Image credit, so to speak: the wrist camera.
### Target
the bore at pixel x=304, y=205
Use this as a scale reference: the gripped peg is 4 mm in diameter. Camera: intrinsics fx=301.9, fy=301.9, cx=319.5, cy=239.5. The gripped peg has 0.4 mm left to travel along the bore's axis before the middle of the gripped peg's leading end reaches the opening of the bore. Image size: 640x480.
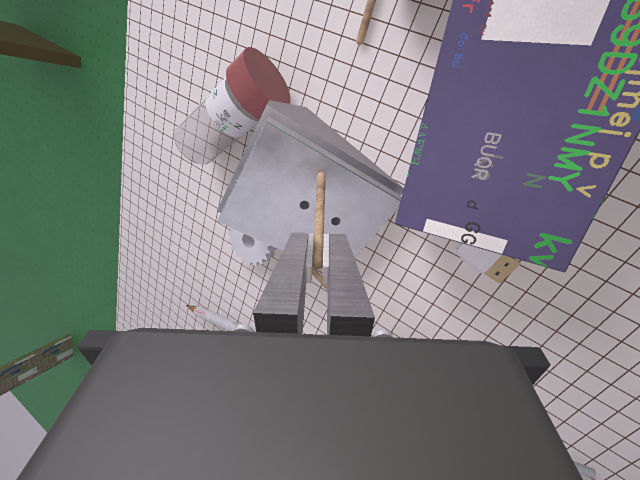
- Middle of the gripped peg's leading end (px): (321, 173)
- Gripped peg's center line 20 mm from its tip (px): (320, 208)
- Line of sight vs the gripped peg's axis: 51°
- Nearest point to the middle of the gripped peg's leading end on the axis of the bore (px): (304, 205)
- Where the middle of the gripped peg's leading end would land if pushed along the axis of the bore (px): (321, 172)

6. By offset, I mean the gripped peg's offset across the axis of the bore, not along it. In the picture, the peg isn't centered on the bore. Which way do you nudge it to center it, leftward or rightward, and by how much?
Leftward, 8.2 mm

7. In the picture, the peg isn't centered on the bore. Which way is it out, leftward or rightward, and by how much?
Rightward, 8.2 mm

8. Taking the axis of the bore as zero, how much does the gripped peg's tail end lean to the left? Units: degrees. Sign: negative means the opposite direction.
2

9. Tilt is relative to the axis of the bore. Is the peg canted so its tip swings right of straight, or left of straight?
Right

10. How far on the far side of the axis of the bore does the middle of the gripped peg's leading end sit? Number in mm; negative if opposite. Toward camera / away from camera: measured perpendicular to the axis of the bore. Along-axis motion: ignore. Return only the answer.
-18.1

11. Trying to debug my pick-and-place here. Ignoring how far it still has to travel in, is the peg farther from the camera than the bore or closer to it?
Closer

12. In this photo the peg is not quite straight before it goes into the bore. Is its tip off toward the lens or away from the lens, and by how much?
Toward the lens, 26°

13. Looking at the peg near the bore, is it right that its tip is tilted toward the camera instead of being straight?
Yes
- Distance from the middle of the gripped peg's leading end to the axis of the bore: 19.8 mm
